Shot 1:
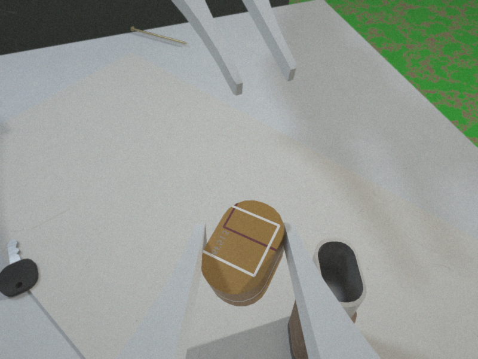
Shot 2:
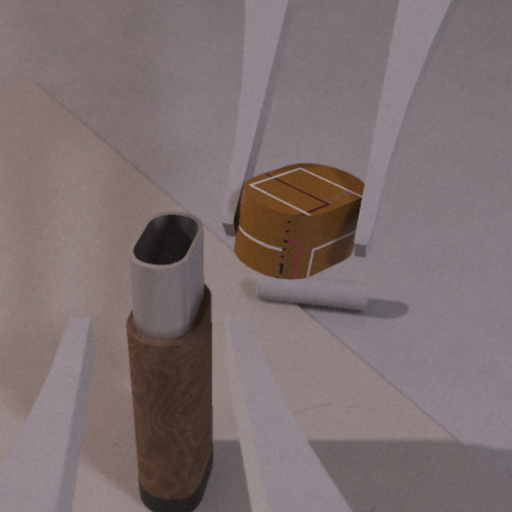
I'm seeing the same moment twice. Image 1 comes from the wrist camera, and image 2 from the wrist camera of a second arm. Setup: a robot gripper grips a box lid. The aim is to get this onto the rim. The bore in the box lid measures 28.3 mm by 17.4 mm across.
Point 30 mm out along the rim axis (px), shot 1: (360, 226)
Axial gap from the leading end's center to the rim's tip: 4.4 mm
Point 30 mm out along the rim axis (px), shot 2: (162, 135)
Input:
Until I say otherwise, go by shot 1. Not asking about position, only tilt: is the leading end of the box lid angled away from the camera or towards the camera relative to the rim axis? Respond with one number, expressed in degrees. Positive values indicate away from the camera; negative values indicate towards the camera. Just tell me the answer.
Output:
+8
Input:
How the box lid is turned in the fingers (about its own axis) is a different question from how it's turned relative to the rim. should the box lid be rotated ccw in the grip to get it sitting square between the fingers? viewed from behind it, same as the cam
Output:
yes
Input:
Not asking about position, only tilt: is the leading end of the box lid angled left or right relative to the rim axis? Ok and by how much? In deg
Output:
3° right
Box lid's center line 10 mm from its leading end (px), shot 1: (244, 251)
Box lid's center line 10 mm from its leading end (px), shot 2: (301, 212)
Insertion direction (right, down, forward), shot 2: [0.05, 0.84, 0.54]
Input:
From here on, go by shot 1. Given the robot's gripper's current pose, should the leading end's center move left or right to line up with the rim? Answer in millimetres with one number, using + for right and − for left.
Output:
+32.5
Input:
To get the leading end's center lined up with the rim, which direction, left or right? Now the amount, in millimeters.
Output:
32.5 mm right
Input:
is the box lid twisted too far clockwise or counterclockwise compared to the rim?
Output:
clockwise
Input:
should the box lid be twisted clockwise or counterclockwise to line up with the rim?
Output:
counterclockwise
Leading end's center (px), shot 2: (293, 249)
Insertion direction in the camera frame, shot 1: [0.02, 0.63, 0.78]
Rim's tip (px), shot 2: (166, 238)
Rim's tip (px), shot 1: (339, 270)
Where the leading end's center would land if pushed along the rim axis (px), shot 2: (293, 264)
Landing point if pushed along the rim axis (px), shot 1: (247, 266)
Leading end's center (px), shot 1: (247, 261)
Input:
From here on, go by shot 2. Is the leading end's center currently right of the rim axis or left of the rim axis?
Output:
Right
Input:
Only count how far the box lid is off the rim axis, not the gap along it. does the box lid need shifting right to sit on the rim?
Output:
no
